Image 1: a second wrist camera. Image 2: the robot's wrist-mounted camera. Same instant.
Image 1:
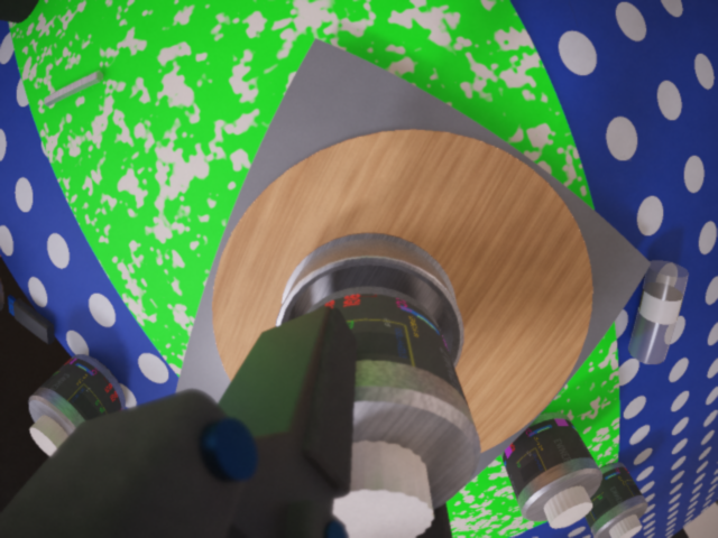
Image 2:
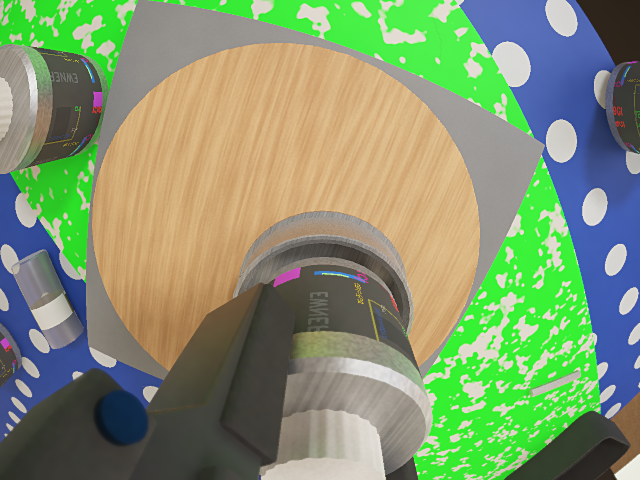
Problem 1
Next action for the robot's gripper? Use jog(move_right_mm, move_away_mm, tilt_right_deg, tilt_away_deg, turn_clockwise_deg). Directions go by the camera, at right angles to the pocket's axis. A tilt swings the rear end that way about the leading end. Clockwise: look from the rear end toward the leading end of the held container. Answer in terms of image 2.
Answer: jog(-0.4, 1.2, 0, 0, 0)

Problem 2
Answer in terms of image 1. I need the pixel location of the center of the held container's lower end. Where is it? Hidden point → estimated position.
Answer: (367, 353)

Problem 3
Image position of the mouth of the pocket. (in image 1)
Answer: (369, 348)

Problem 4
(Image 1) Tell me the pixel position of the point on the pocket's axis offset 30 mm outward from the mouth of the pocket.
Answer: (370, 409)

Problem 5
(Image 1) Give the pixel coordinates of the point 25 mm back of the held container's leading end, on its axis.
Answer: (368, 402)

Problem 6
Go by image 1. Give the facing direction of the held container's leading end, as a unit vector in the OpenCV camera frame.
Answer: [0.01, -0.34, 0.94]

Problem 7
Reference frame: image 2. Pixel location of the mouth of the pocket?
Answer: (322, 322)

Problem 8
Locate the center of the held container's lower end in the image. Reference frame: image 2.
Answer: (323, 321)

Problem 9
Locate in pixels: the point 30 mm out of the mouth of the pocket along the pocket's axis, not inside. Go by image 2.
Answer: (322, 382)

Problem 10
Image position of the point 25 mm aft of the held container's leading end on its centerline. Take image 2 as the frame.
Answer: (323, 370)

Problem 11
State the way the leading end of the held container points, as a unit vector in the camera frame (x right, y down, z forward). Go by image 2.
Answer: [0.01, -0.35, 0.94]

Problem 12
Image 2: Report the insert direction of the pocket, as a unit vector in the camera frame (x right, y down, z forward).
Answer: [0.01, -0.34, 0.94]

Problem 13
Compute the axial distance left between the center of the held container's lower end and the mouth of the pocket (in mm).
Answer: 1.3

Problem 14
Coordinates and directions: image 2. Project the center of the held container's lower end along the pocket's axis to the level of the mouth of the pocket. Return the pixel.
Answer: (323, 319)

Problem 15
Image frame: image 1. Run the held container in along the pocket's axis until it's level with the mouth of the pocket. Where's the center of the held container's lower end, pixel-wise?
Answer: (367, 351)
